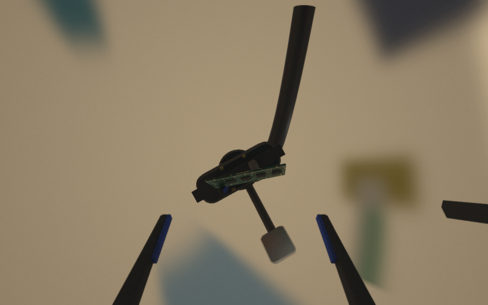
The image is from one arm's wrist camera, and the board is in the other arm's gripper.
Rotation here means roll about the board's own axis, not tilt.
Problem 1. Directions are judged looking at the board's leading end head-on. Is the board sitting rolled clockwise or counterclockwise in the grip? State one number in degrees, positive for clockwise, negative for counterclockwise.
17.9

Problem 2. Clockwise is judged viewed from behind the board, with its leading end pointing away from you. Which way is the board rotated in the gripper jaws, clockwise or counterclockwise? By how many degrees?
17.9° counterclockwise

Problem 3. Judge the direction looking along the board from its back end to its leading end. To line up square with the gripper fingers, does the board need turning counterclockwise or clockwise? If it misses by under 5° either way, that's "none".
Clockwise
